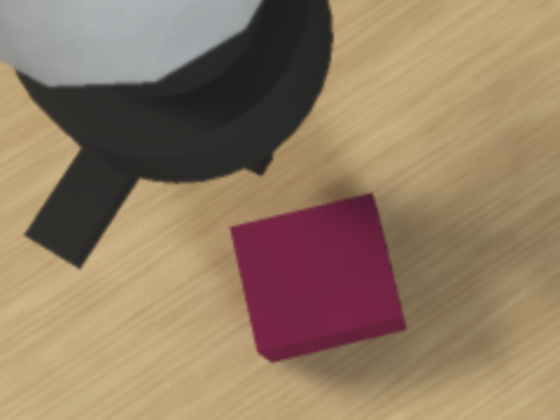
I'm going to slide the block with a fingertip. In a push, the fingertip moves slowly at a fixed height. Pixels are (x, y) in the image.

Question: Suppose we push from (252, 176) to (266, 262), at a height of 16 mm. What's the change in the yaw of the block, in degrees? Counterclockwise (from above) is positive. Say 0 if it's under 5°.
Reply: 23
